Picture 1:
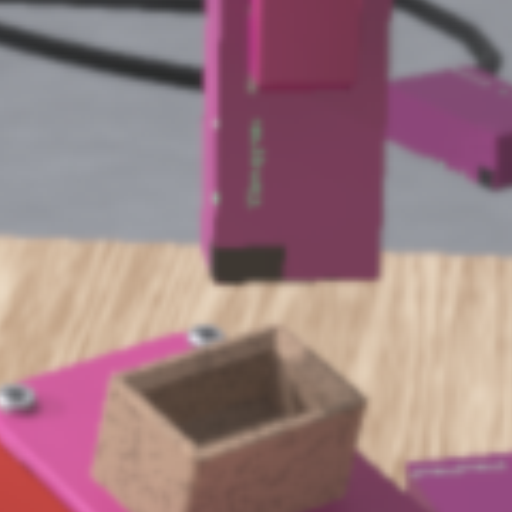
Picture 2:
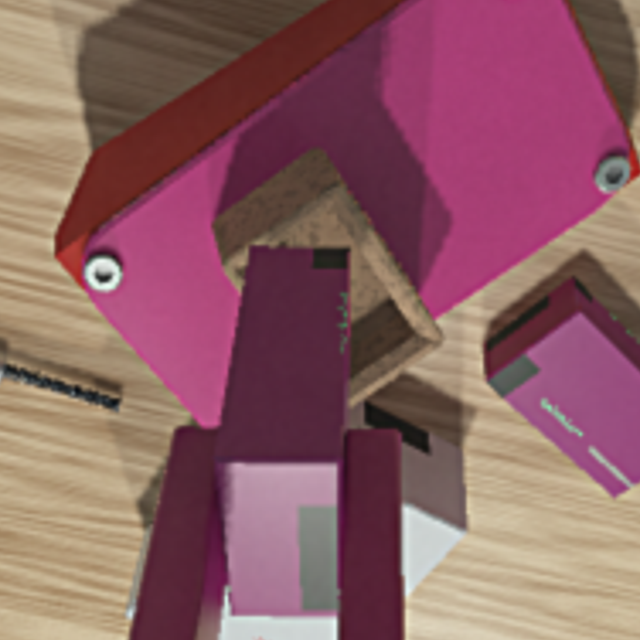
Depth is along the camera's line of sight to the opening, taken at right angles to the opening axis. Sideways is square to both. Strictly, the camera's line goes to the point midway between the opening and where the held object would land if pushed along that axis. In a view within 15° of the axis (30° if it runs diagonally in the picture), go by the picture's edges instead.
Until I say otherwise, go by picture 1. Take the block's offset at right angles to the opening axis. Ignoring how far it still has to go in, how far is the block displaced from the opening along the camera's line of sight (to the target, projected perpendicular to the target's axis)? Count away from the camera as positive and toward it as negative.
+9.7 mm

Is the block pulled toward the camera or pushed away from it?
pushed

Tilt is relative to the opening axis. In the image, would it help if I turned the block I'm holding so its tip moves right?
No

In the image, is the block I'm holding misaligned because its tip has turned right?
Yes

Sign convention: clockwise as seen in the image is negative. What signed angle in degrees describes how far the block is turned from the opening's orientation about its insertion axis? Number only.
-32

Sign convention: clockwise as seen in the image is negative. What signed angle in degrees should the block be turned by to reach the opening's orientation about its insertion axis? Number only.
32

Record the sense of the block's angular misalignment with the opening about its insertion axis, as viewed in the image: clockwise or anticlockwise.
clockwise

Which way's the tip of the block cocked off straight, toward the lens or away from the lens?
Toward

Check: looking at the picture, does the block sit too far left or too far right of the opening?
Too far right
